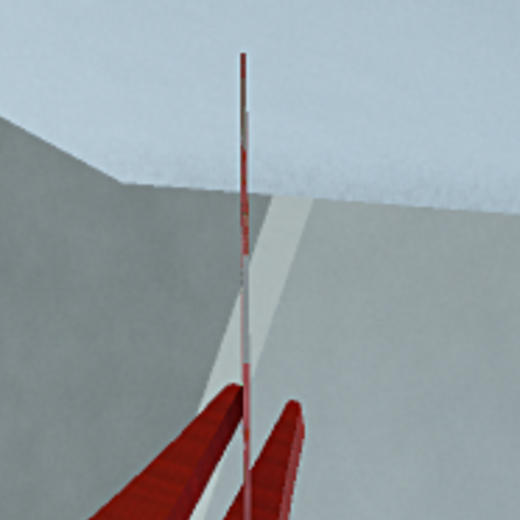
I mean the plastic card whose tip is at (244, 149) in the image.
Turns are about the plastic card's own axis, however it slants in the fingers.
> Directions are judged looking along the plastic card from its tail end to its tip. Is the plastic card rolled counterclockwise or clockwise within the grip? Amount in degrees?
clockwise, 25 degrees

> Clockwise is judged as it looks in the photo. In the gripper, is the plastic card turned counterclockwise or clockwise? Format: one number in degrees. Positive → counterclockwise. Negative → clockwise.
+25

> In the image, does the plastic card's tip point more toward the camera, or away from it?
toward

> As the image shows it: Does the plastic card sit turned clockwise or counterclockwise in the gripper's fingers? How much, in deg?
counterclockwise, 25 degrees
